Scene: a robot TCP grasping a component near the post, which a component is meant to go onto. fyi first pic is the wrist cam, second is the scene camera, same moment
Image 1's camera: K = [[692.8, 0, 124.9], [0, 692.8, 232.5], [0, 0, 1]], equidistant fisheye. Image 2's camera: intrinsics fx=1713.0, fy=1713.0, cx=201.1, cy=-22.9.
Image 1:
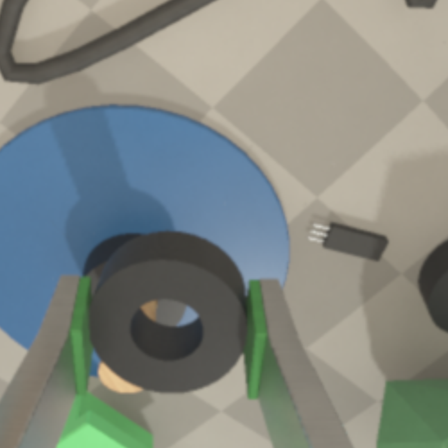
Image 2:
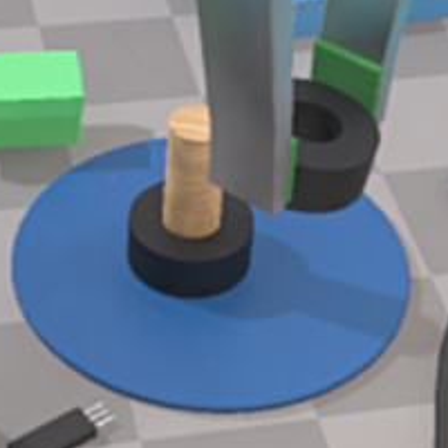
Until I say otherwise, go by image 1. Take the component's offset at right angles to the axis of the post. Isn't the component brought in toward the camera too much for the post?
Yes

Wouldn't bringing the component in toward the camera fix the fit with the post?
No

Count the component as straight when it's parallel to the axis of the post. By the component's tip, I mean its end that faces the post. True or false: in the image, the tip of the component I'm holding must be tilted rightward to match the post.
False

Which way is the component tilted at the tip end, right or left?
Right

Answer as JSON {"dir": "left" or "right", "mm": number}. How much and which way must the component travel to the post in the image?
{"dir": "left", "mm": 11}

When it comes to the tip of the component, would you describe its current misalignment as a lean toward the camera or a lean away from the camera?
Away

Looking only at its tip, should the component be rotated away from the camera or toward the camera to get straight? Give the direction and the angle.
Toward the camera, 6.8°

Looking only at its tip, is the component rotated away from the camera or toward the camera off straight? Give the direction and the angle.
Away from the camera, 6.8°
